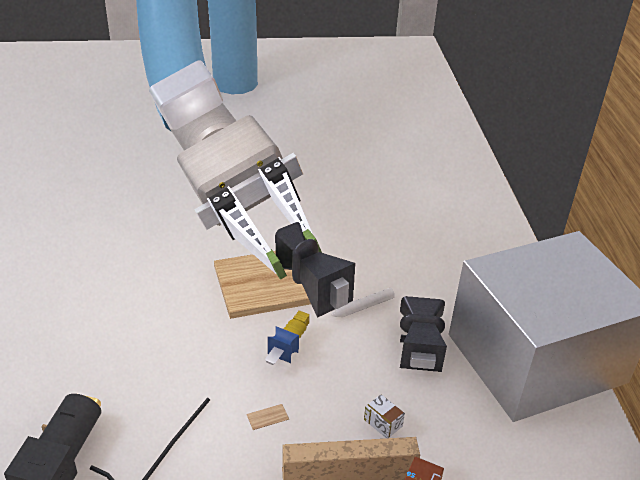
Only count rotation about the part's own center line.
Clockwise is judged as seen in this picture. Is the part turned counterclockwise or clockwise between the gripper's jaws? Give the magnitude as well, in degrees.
Clockwise, 20°
